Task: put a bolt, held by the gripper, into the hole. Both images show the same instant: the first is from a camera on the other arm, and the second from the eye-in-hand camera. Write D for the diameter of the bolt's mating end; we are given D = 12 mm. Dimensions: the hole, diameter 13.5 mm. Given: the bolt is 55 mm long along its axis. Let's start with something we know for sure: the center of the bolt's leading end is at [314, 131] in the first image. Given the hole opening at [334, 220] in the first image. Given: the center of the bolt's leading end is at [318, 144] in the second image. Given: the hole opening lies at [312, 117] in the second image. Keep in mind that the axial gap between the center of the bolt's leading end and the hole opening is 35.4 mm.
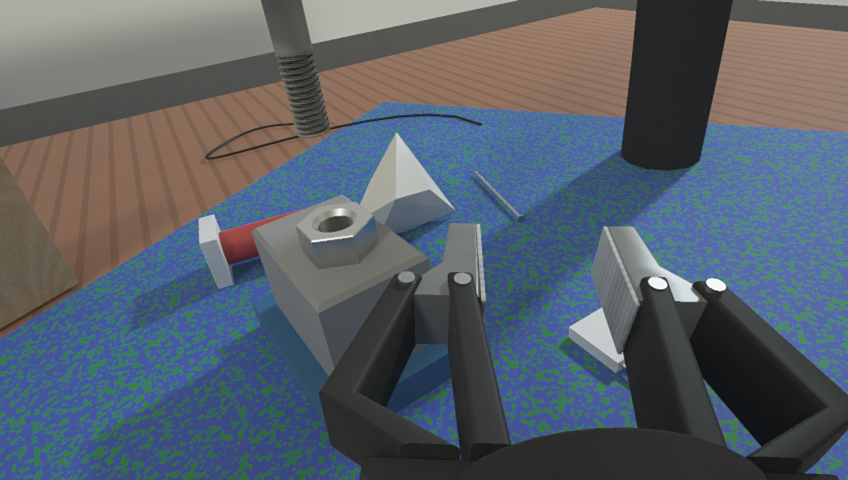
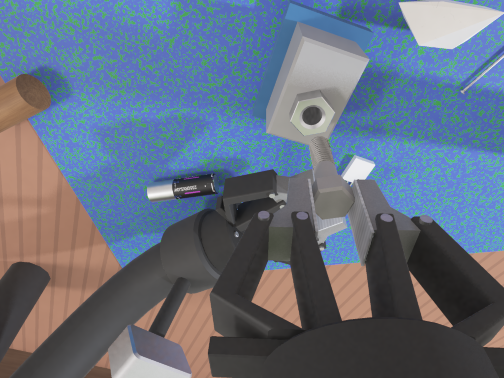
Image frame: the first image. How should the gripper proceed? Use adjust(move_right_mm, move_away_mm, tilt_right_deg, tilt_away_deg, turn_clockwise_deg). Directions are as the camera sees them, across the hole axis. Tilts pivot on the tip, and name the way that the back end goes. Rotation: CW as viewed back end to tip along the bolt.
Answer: adjust(-0.1, 0.2, 1, 0, 0)
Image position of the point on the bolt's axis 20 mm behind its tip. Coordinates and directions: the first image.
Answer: [299, 72]
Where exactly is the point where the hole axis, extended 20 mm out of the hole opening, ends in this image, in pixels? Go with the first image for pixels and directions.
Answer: [323, 172]
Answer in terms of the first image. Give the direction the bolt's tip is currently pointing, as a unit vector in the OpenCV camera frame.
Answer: [0.11, 0.83, 0.55]
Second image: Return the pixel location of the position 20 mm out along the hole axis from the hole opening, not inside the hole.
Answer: [315, 131]
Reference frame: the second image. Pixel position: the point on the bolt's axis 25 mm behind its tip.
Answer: [324, 168]
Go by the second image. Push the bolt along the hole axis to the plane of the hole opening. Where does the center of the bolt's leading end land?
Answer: [312, 117]
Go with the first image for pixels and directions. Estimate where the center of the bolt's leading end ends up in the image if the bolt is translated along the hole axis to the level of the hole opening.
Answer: [335, 220]
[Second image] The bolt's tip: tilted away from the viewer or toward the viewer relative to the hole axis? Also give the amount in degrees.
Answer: 0 degrees
